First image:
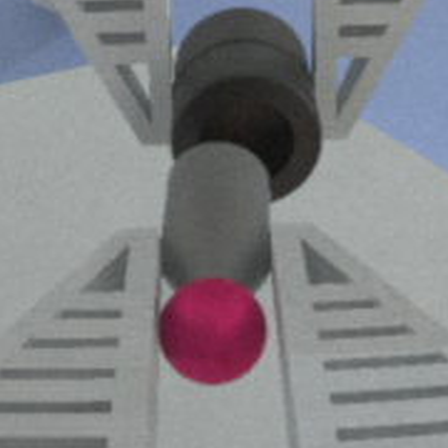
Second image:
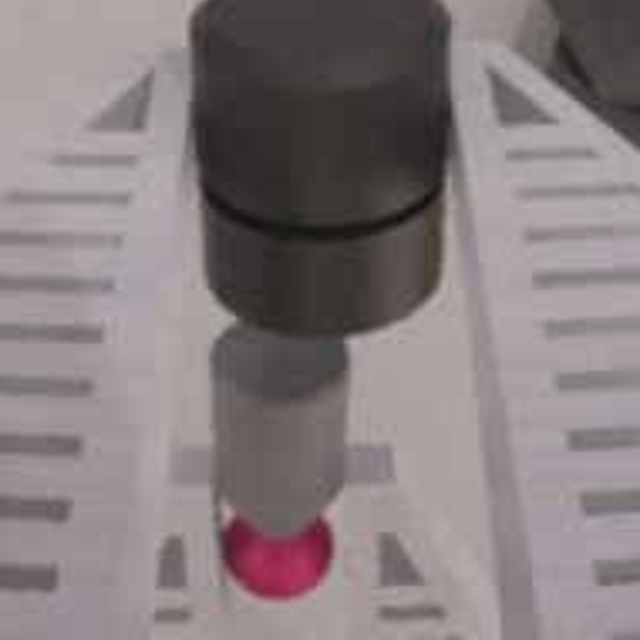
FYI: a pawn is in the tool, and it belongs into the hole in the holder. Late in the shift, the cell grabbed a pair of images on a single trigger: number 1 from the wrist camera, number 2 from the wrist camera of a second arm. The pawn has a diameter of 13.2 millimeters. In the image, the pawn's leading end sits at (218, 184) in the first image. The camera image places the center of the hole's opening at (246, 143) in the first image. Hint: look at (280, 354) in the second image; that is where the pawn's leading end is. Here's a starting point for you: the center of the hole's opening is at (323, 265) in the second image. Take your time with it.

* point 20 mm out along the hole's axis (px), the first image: (251, 220)
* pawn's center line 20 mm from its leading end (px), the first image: (214, 279)
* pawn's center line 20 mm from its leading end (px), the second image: (278, 492)
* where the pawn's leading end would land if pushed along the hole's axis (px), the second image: (277, 265)
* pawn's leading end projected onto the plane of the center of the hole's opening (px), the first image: (217, 145)
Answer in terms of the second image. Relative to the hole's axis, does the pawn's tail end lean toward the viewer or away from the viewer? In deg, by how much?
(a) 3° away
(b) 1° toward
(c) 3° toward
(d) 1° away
a
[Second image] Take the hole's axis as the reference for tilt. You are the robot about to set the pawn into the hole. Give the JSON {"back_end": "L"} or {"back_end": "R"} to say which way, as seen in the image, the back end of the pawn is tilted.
{"back_end": "L"}
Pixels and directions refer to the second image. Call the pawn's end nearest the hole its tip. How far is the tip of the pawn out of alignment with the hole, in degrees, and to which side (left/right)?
2 degrees, right
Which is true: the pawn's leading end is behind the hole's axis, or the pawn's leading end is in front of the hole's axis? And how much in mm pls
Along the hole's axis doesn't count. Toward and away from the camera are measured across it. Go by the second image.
0 mm
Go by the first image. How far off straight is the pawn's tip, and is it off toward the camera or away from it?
3°, toward the camera
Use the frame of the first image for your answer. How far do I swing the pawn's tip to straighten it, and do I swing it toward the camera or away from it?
3°, away from the camera
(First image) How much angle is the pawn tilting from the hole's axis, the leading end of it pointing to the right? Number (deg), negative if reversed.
2
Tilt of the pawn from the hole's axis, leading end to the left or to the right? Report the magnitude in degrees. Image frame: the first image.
2° right
